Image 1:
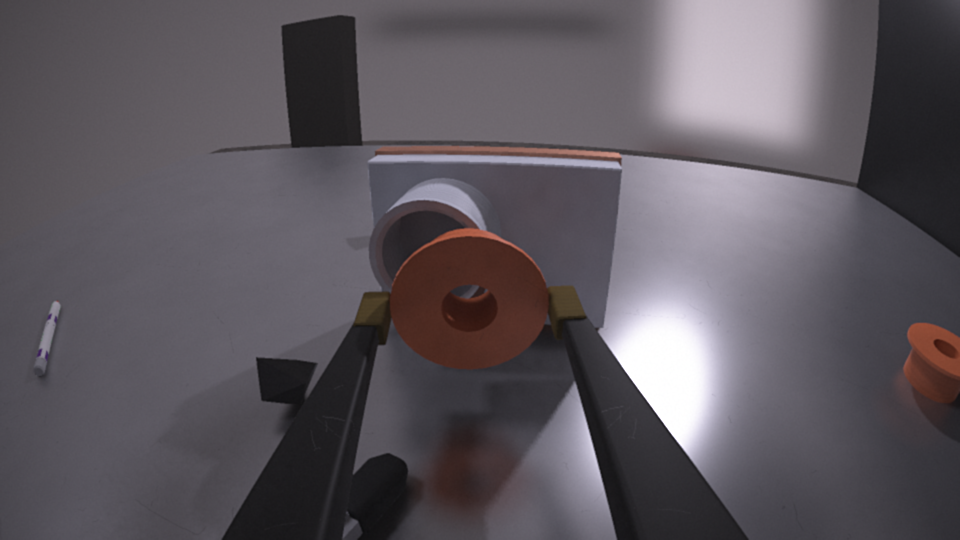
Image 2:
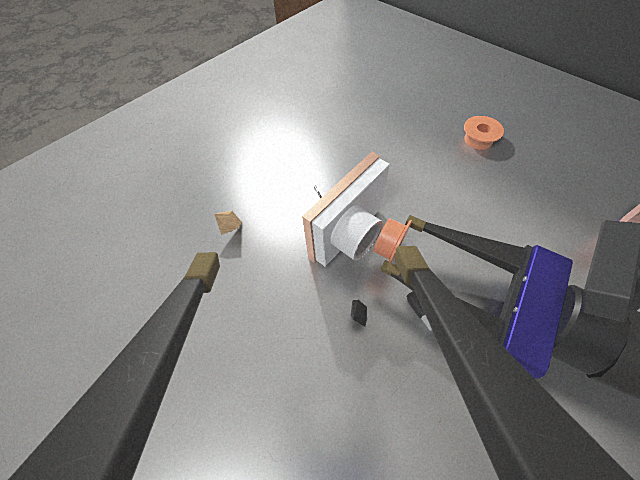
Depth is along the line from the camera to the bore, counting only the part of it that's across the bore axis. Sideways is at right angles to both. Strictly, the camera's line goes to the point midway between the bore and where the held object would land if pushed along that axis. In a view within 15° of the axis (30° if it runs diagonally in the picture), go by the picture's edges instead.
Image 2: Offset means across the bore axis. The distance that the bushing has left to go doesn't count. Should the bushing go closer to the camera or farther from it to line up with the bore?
Closer
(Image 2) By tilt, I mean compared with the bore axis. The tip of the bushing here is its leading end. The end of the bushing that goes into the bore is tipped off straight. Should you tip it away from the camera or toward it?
away
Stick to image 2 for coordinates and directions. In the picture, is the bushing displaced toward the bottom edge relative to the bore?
No
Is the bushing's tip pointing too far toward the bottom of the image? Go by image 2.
Yes
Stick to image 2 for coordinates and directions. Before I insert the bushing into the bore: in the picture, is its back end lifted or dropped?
Lifted
